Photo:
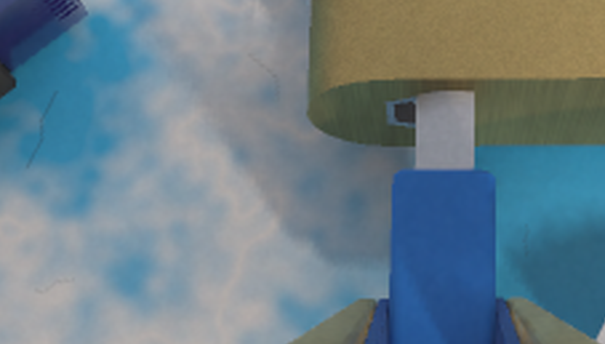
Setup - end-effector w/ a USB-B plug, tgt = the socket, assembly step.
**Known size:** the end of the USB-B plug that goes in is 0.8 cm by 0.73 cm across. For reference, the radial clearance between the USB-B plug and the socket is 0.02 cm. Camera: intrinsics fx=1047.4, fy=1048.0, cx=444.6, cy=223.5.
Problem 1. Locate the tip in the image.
(445, 102)

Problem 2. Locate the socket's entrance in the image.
(423, 112)

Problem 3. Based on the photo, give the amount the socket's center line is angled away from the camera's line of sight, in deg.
67°

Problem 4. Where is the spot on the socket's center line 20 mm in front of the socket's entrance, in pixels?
(423, 256)

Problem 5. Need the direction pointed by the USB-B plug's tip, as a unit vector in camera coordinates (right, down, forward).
[0.01, -0.95, 0.32]

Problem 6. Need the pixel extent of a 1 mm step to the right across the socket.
7.4

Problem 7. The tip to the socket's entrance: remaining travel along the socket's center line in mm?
0.3 mm

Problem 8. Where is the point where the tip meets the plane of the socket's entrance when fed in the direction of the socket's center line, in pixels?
(445, 100)

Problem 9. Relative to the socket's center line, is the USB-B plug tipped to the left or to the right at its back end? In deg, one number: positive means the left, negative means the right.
1

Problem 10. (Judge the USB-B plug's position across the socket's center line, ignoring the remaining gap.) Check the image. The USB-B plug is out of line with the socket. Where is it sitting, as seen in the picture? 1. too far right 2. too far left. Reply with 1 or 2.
1

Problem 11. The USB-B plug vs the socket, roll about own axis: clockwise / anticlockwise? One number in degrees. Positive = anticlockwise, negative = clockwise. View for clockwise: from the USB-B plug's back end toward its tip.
0

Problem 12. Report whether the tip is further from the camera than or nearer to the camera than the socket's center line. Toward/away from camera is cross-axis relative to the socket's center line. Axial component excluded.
nearer

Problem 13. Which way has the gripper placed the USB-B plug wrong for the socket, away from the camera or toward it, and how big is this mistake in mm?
Toward the camera, 3.9 mm.
